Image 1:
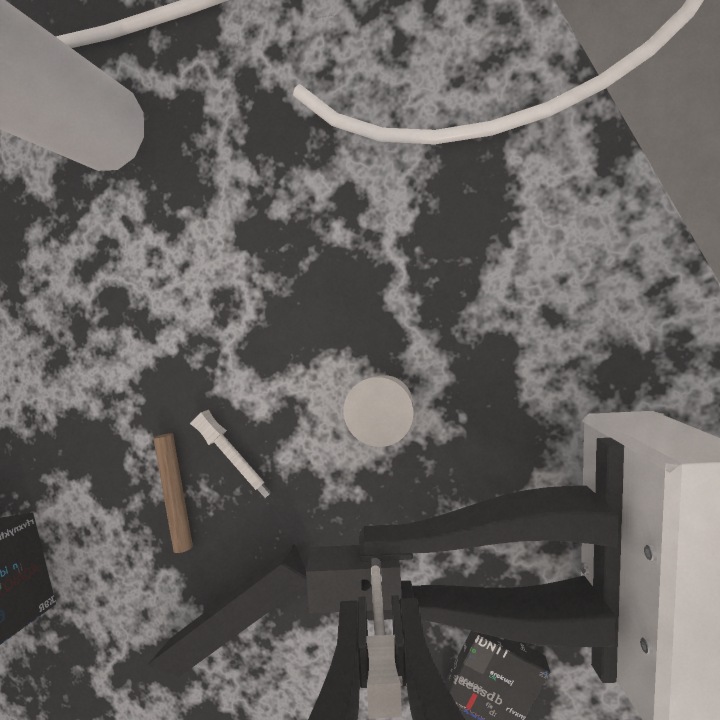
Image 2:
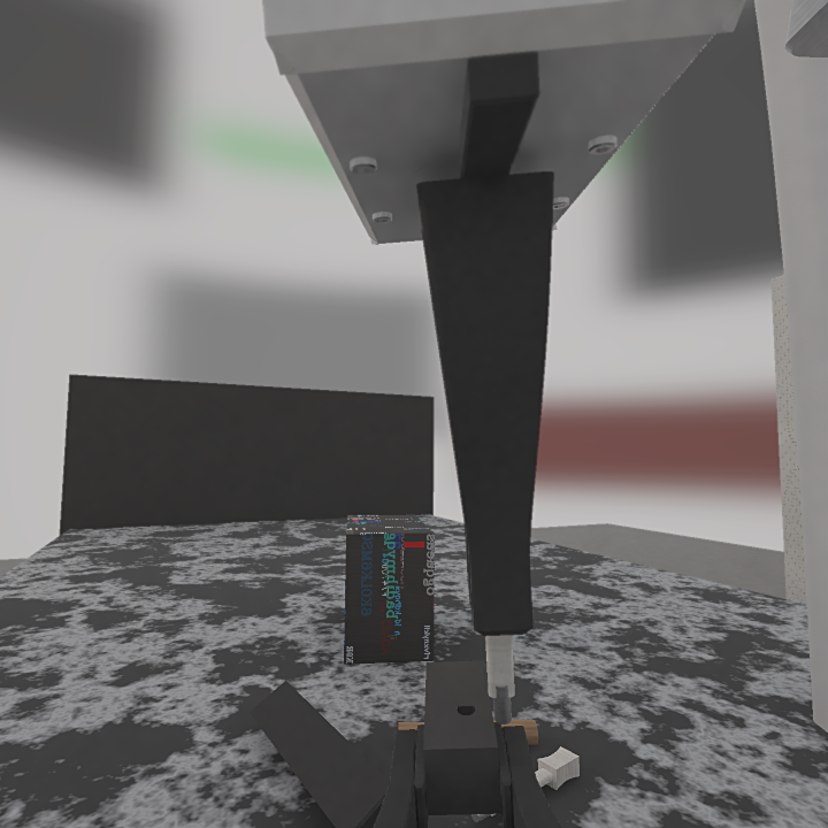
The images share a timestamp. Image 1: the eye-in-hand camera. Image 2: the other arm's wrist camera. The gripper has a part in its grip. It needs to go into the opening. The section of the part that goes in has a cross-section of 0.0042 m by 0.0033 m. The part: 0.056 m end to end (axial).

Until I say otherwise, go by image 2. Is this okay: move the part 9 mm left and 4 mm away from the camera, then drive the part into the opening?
Yes. It's already straight, so go ahead.
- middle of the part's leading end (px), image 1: (374, 562)
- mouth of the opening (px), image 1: (364, 585)
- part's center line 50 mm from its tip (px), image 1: (383, 680)
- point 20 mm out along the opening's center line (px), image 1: (365, 624)
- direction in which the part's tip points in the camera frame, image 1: [-0.01, -0.14, 0.99]
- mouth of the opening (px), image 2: (466, 709)
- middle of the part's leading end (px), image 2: (502, 718)
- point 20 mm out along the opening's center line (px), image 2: (461, 632)
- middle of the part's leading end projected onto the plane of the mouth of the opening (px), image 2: (502, 719)
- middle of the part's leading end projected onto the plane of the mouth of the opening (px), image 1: (374, 562)

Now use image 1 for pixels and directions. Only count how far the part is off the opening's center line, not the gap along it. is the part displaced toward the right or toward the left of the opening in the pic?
toward the right

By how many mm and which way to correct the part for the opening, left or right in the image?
4 mm left

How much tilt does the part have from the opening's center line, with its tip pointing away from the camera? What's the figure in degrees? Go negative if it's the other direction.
0
